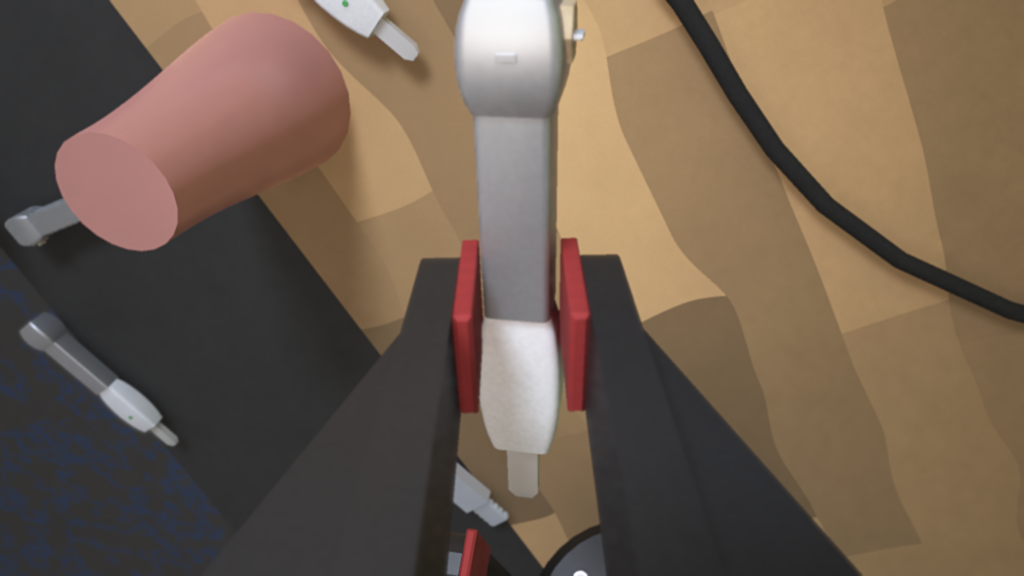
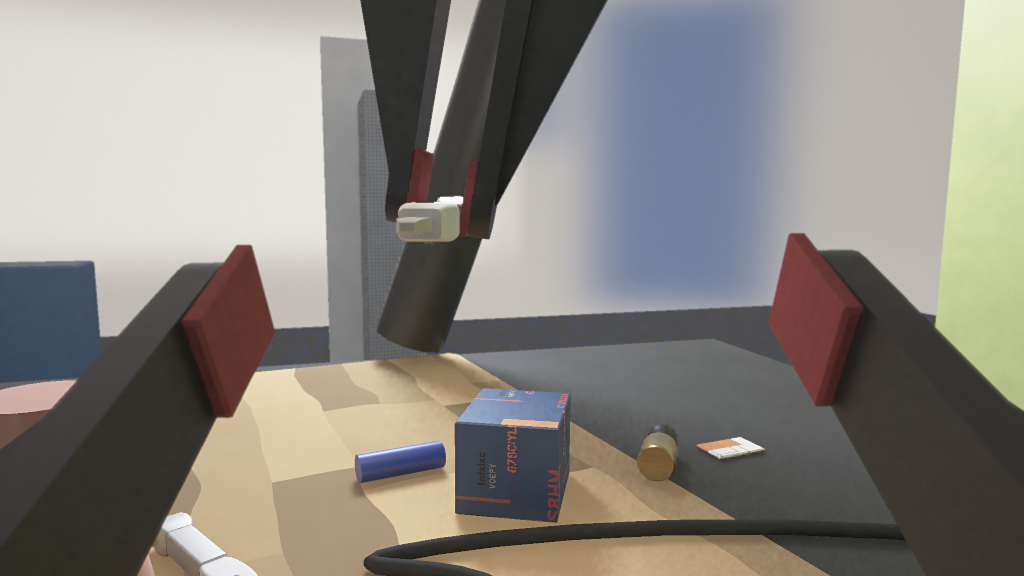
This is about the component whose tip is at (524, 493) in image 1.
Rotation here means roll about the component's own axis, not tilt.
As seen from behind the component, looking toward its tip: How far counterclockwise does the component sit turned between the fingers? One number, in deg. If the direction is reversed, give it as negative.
-10.0
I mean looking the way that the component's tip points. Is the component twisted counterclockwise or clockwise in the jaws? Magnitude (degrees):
10.0° clockwise
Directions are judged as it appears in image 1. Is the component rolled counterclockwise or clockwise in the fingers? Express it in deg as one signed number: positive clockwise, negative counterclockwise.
+10.0
